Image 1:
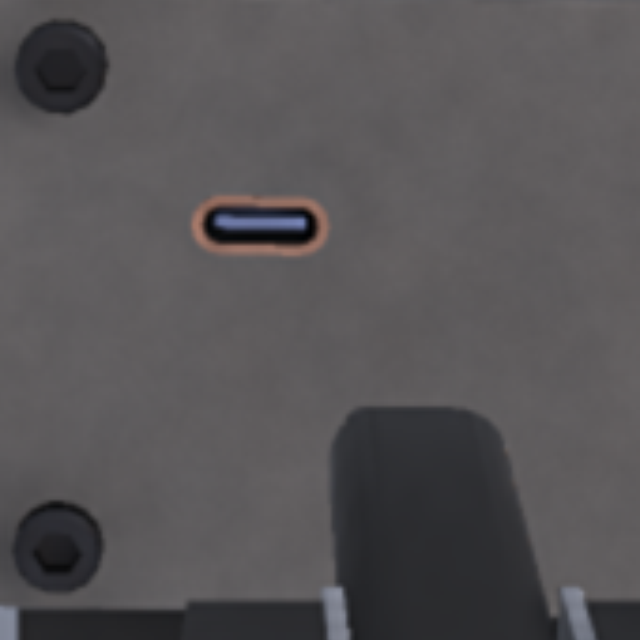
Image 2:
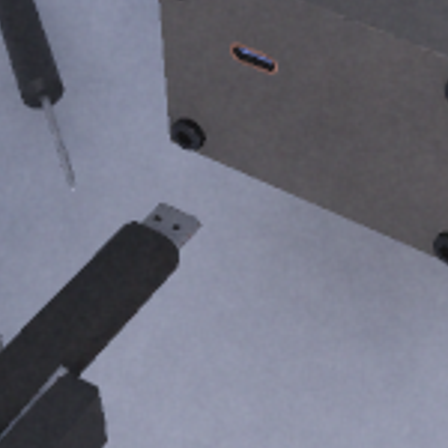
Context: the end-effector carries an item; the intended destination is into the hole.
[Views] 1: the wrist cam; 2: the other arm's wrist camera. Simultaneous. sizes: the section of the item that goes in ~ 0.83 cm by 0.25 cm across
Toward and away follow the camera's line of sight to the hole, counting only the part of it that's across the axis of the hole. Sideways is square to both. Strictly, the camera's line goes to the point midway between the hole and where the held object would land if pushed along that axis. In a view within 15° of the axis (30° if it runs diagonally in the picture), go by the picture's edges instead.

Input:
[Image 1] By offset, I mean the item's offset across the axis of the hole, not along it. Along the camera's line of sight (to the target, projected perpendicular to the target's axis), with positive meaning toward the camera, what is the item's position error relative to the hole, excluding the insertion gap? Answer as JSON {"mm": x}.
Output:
{"mm": -4.2}

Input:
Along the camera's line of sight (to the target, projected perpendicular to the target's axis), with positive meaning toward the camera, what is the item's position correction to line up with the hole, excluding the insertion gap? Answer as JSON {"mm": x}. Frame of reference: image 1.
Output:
{"mm": 4.2}

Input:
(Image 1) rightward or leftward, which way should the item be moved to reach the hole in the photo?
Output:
leftward

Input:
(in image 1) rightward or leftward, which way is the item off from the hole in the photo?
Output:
rightward

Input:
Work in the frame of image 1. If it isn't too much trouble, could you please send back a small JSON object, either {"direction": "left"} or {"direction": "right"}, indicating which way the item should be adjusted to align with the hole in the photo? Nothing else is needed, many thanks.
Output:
{"direction": "left"}
